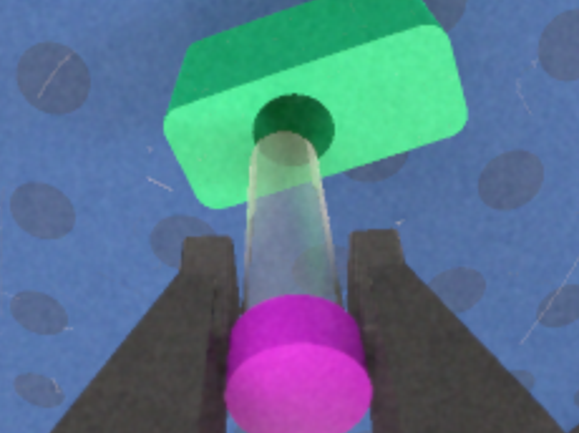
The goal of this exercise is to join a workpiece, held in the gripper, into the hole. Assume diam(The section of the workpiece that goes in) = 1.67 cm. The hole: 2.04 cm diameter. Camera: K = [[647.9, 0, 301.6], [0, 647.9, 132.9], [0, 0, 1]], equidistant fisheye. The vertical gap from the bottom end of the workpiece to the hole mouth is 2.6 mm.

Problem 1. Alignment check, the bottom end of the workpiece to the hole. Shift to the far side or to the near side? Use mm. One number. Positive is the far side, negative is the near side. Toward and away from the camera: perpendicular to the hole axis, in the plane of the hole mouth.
-7.2
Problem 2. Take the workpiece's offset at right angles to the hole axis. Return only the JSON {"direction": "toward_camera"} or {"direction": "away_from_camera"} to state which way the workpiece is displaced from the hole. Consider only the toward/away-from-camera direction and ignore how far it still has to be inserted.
{"direction": "away_from_camera"}
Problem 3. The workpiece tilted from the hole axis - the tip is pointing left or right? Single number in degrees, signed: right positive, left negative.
-1
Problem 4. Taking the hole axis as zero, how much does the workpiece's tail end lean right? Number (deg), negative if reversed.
+1
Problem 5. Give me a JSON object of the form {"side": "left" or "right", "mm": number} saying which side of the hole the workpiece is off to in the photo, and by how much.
{"side": "left", "mm": 2.9}
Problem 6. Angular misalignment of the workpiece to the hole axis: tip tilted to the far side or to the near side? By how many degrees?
far side, 8 degrees
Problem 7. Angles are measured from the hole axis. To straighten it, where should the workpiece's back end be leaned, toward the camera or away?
It should be leaned away from the camera.
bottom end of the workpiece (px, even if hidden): (283, 162)
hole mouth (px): (293, 131)
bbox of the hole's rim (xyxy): [252, 93, 334, 166]
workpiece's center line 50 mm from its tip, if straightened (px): (289, 299)
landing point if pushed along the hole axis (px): (283, 156)
